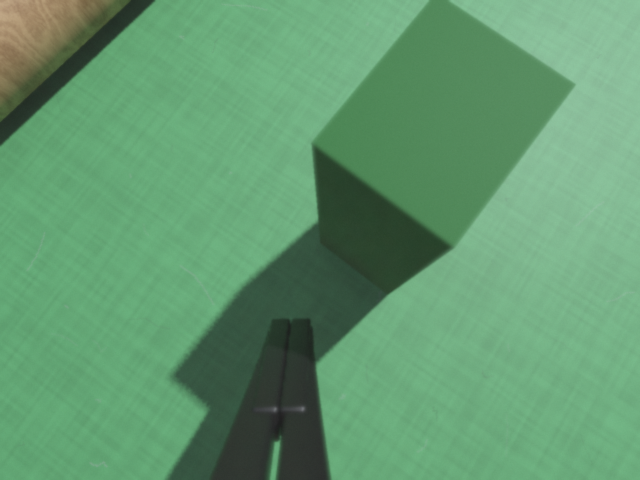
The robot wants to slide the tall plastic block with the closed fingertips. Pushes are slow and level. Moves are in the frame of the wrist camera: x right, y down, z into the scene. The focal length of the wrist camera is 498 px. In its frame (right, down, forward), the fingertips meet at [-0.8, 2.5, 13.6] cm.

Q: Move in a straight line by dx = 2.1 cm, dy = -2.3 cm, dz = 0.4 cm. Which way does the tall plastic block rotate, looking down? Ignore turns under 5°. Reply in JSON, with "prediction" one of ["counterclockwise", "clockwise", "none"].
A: {"prediction": "none"}

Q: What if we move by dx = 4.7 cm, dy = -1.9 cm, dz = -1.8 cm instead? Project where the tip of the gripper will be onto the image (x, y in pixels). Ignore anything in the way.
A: [483, 264]
